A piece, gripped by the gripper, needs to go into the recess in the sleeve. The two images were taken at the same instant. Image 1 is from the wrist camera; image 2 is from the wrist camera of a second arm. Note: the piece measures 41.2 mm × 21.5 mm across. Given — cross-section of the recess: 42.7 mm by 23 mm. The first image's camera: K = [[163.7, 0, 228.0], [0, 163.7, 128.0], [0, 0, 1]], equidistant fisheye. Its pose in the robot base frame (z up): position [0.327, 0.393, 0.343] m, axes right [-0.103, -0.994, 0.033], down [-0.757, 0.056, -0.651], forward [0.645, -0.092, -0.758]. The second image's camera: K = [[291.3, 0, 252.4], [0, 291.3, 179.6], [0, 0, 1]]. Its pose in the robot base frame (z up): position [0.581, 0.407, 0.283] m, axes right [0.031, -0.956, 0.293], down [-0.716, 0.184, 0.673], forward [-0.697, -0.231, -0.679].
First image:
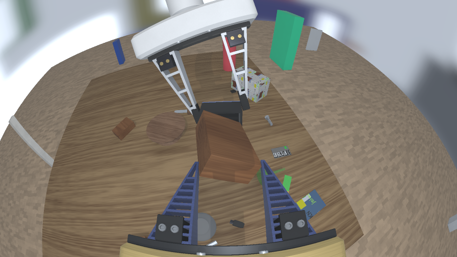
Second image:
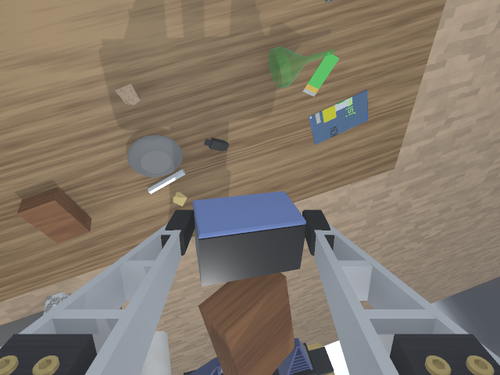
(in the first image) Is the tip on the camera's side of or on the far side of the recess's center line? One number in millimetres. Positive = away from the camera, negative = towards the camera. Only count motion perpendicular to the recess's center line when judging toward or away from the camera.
-6.5
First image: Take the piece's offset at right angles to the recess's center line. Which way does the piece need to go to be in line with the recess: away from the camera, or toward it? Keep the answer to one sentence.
It needs to go away from the camera.
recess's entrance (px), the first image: [221, 122]
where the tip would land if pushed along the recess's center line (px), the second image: [243, 267]
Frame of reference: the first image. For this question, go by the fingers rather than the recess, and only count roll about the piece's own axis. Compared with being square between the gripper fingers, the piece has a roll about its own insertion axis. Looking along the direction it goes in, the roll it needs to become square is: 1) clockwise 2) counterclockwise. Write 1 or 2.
2
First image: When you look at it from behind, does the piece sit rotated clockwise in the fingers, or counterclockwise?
clockwise
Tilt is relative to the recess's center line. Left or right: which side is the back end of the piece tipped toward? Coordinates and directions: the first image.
Right
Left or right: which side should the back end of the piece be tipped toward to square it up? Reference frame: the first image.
Left
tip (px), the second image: [243, 290]
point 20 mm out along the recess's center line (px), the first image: [220, 133]
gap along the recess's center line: 15.4 mm
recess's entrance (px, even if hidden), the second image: [245, 257]
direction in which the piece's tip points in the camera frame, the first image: [-0.20, -0.53, 0.82]
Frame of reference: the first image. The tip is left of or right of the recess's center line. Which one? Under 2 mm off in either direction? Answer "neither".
left
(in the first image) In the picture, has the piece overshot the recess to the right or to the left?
It has overshot to the left.
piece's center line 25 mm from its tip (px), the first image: [222, 139]
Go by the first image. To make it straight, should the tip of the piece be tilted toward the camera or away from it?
The tip should be tilted 2° toward the camera.
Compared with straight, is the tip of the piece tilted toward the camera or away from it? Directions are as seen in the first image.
The tip is tilted 2° away from the camera.
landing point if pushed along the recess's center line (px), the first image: [218, 117]
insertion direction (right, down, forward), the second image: [0.04, -0.88, -0.46]
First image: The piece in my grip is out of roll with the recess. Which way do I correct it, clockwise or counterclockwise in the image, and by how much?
Counterclockwise, by 28°.
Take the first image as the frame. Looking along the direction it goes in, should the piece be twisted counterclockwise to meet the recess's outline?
Yes.
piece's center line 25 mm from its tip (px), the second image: [250, 320]
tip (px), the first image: [217, 125]
